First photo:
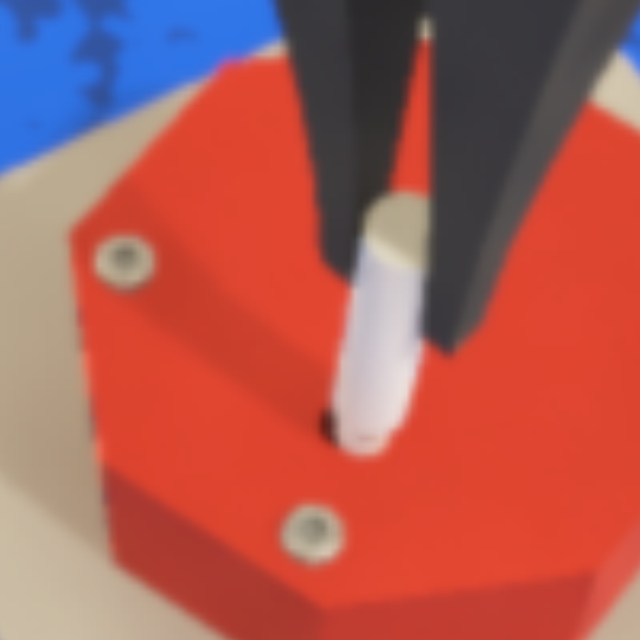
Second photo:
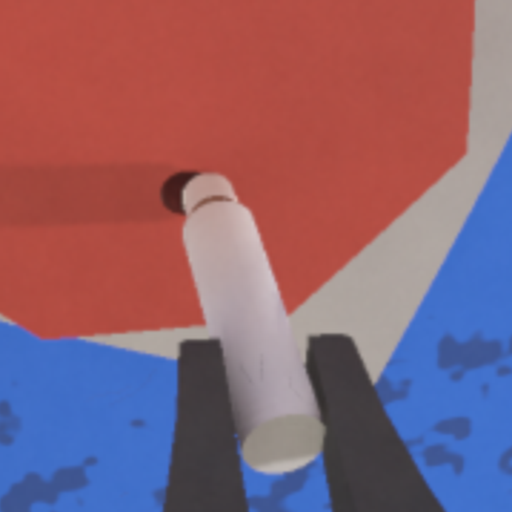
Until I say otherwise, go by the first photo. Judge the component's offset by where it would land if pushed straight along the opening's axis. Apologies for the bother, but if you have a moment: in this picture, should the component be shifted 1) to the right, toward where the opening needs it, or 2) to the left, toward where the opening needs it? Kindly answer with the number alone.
2

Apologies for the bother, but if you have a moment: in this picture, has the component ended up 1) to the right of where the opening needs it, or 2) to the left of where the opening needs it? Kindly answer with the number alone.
1

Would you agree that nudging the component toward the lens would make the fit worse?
Yes

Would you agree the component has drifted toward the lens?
Yes

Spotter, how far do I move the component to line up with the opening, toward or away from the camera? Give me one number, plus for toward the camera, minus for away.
-1.1 mm

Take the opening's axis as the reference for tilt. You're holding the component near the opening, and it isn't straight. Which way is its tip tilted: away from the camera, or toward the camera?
away

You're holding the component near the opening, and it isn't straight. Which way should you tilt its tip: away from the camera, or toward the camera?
toward

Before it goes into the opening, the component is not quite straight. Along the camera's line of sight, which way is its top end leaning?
Toward the camera

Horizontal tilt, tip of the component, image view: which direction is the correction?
Right

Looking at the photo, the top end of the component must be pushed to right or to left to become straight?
left
